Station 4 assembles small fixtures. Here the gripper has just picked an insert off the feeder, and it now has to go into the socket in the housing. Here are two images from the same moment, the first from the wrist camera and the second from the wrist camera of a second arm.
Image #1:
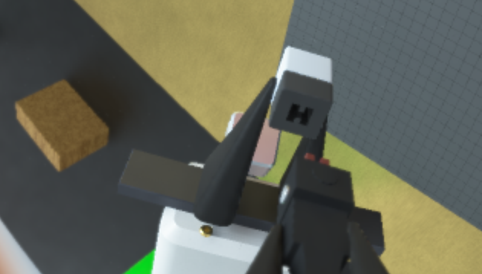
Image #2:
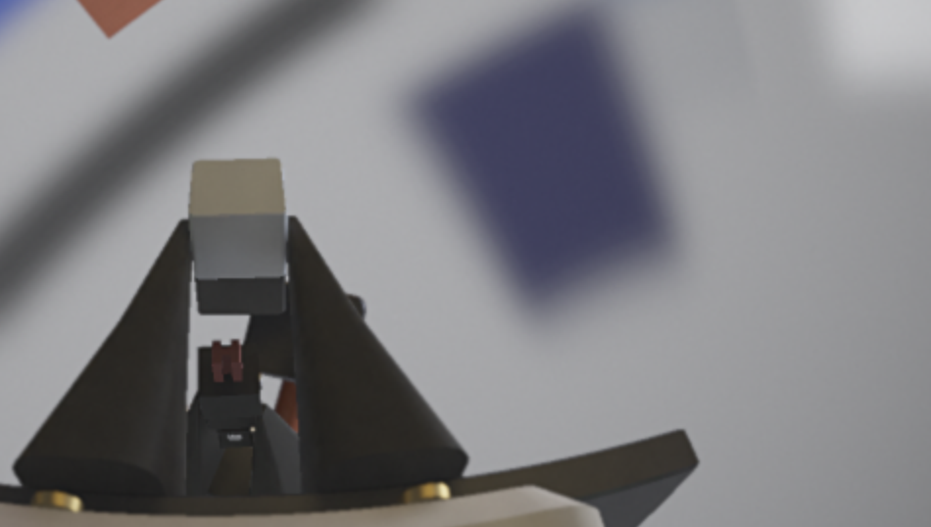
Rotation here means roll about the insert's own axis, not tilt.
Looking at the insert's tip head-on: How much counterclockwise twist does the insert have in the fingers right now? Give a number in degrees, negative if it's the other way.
23
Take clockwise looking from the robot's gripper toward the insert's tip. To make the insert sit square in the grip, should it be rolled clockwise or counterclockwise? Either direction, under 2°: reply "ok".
Counterclockwise
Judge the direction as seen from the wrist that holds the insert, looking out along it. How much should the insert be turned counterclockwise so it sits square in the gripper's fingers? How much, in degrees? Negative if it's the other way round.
23
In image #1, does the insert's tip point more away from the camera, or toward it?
Away
